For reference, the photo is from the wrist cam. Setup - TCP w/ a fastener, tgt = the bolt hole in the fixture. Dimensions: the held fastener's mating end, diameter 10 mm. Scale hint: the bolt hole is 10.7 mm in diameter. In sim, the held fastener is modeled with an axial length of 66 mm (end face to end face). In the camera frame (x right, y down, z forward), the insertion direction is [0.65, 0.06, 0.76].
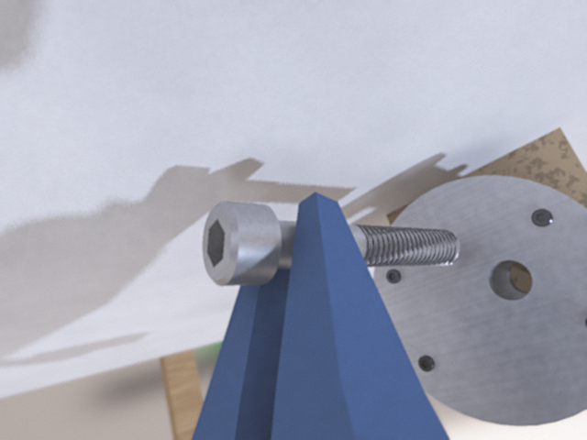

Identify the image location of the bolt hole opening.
[509, 280]
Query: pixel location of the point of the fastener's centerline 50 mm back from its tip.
[288, 244]
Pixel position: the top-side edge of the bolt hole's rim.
[506, 260]
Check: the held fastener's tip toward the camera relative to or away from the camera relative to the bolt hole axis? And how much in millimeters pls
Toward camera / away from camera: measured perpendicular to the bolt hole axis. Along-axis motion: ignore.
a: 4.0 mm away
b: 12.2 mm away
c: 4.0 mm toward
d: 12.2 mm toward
b
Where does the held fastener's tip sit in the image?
[444, 247]
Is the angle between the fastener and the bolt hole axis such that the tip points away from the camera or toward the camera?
toward
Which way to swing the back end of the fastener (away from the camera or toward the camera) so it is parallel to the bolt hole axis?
toward
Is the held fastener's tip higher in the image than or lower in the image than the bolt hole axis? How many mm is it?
higher, 9.9 mm
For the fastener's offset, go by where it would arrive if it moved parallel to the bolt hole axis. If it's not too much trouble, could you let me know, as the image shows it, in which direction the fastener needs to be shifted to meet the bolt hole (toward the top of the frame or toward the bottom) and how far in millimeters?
Toward the bottom of the frame, 9.9 mm
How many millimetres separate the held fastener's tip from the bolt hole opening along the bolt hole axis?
Hard to tell when looking along the axis: probably 4 to 17 mm. A look from the side would help.
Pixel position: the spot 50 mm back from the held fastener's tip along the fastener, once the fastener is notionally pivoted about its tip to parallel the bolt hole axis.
[340, 245]
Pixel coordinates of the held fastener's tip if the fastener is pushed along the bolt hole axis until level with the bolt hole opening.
[458, 247]
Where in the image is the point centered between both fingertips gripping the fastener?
[294, 214]
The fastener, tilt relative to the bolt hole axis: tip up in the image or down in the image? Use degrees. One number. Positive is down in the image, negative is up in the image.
2
